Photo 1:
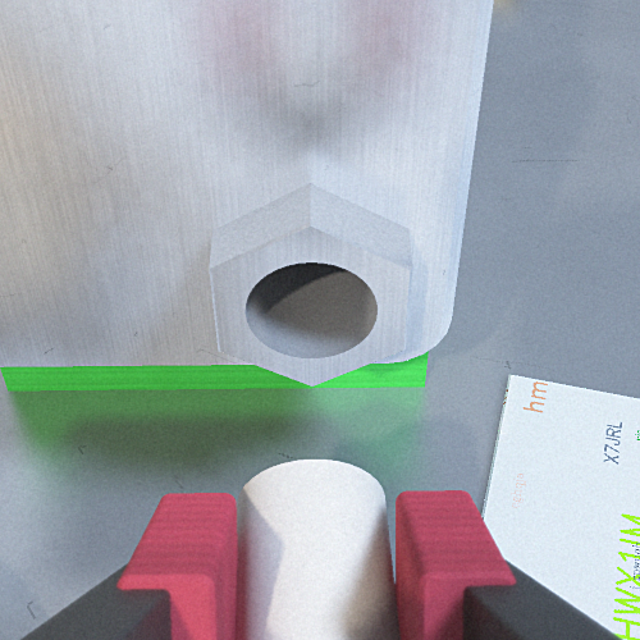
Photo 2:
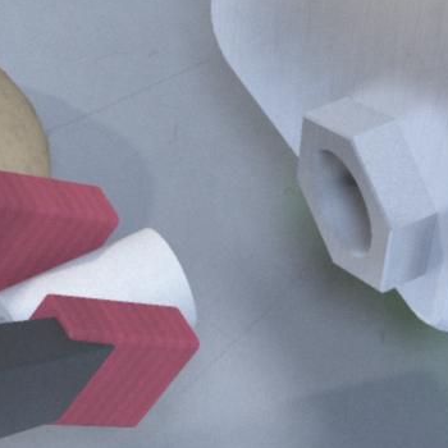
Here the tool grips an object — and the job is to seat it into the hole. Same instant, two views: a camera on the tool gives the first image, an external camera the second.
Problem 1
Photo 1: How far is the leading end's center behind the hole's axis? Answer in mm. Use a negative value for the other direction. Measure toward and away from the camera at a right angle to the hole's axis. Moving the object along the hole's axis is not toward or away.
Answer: 2.1
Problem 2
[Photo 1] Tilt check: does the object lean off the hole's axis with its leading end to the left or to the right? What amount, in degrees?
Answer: Left, 2.0°
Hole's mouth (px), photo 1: (311, 312)
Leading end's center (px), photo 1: (311, 505)
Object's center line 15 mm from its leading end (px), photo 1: (316, 610)
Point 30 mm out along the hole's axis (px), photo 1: (312, 476)
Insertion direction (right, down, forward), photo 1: [-0.01, -0.74, 0.67]
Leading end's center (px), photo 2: (167, 280)
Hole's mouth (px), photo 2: (341, 203)
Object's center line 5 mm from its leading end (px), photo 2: (141, 292)
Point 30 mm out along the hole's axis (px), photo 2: (184, 267)
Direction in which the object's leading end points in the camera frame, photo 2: [0.87, -0.39, 0.32]
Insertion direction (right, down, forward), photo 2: [0.88, -0.36, 0.30]
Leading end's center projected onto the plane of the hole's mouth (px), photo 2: (339, 210)
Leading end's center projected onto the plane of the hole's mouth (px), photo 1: (310, 323)
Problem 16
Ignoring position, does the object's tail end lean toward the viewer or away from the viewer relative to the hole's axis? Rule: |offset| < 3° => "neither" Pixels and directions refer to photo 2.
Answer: neither
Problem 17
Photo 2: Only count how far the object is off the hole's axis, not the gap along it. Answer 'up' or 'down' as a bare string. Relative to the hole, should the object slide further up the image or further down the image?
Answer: up
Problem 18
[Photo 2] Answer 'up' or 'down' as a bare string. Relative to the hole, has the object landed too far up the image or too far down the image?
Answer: down
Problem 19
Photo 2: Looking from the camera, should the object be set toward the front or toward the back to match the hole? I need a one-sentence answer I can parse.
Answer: It should be set toward the front.
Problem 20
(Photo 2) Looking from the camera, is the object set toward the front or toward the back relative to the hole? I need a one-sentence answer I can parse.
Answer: It is set toward the back.
